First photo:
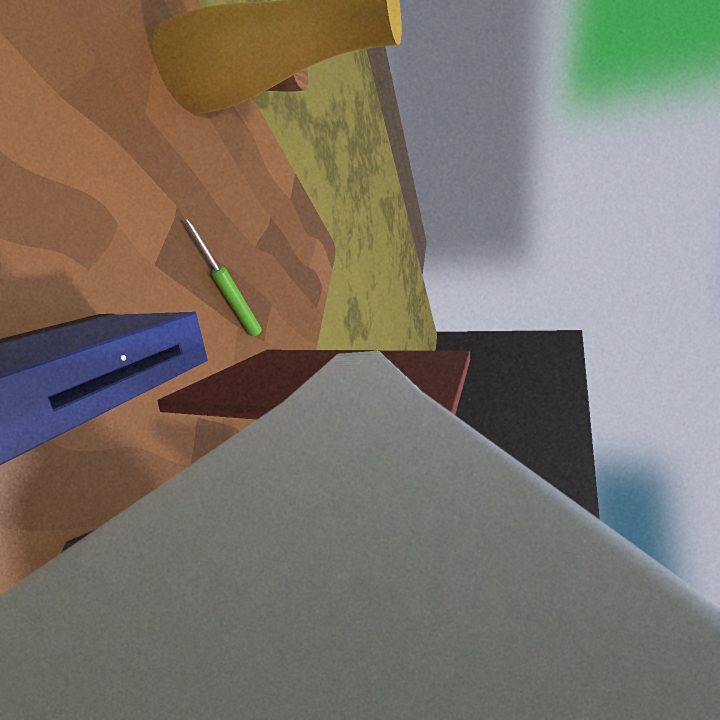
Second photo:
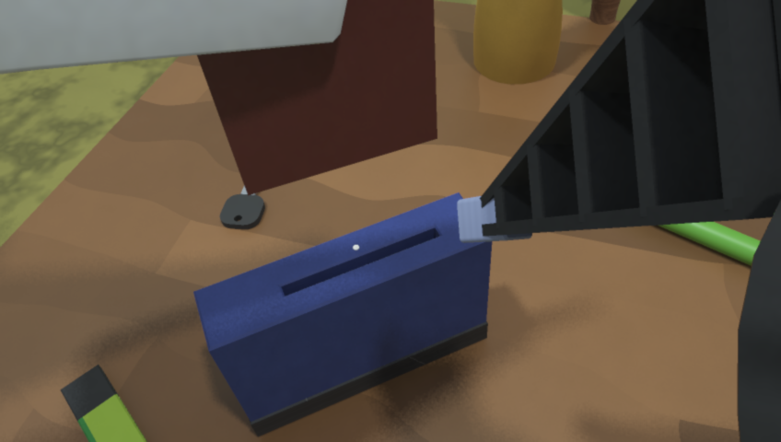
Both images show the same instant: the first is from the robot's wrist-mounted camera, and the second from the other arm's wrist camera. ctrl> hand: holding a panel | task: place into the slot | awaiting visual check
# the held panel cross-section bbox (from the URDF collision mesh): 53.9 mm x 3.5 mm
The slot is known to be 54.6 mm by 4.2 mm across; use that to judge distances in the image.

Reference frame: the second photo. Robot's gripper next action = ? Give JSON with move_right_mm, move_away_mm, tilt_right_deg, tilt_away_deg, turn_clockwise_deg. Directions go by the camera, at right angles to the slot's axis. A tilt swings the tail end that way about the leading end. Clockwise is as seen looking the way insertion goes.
{"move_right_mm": 0.3, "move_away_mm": 0.1, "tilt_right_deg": 0, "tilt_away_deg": 0, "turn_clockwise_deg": -4}
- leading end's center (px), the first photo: (222, 375)
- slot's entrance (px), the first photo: (127, 371)
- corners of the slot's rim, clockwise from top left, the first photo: (49, 397), (179, 344), (182, 353), (54, 409)
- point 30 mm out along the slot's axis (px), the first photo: (190, 373)
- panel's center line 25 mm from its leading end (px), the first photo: (288, 377)
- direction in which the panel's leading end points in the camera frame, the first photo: [-0.94, -0.01, 0.34]
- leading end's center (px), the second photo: (343, 162)
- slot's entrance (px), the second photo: (362, 259)
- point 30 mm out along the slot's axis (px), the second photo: (350, 196)
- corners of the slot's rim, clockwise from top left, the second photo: (280, 285), (434, 226), (440, 234), (284, 295)
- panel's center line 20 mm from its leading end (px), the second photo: (332, 104)
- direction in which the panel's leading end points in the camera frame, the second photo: [0.08, 0.65, 0.75]
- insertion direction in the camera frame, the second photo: [0.08, 0.65, 0.75]
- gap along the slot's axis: 43.7 mm
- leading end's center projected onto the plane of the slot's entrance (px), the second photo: (361, 260)
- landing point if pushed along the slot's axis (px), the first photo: (126, 371)
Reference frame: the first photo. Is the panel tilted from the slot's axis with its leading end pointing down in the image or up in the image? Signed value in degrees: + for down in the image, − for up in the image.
0
